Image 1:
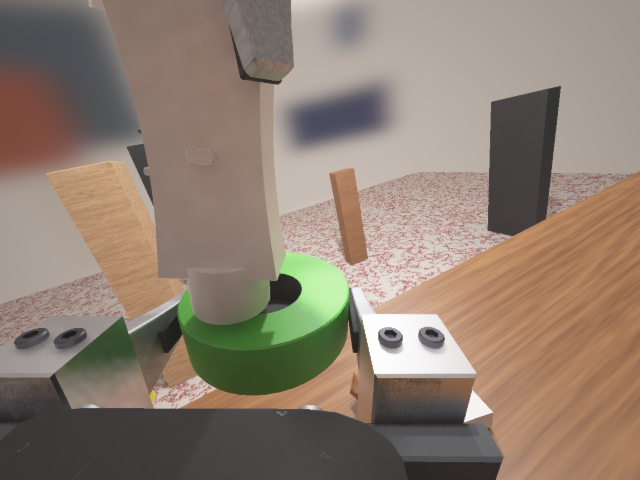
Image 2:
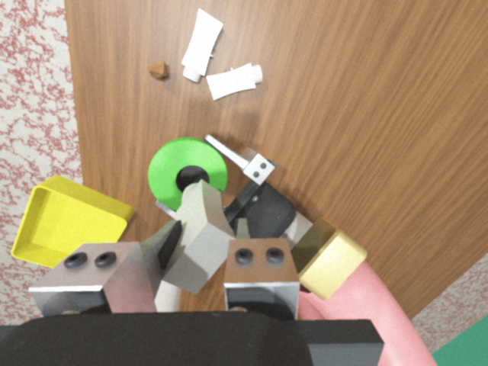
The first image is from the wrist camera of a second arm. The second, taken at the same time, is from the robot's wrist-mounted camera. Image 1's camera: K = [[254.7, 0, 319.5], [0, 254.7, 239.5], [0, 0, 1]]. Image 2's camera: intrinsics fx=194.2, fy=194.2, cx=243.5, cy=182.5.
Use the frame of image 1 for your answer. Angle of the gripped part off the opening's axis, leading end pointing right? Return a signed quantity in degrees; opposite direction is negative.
-3

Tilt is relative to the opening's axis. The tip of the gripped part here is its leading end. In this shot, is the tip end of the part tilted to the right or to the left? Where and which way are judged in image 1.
It's tilted to the left.

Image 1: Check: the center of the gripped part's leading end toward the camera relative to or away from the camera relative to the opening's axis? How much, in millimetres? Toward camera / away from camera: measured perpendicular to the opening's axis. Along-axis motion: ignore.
toward, 6.4 mm

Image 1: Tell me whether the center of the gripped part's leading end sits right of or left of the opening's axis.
left

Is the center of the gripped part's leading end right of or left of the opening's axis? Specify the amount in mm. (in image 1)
left, 10.0 mm

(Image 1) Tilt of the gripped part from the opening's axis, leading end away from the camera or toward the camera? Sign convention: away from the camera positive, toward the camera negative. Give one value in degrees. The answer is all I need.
-2

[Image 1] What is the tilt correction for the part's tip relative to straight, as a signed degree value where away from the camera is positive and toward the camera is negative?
+2°
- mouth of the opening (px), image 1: (265, 290)
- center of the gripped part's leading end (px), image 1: (233, 302)
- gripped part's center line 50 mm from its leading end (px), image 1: (211, 110)
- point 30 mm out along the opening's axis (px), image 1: (255, 200)
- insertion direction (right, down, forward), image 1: [0.02, 0.93, 0.38]
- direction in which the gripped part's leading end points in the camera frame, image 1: [-0.02, 0.94, 0.34]
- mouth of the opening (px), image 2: (192, 180)
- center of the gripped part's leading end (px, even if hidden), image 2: (197, 196)
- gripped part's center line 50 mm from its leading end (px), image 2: (199, 232)
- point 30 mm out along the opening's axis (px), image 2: (193, 198)
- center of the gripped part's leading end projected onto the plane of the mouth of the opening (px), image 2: (197, 195)
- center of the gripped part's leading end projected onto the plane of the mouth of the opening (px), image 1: (234, 308)

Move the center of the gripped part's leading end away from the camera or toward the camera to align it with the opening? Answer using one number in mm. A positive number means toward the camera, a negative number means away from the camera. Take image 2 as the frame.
11.6

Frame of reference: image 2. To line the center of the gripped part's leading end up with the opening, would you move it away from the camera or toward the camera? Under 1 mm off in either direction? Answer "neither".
toward
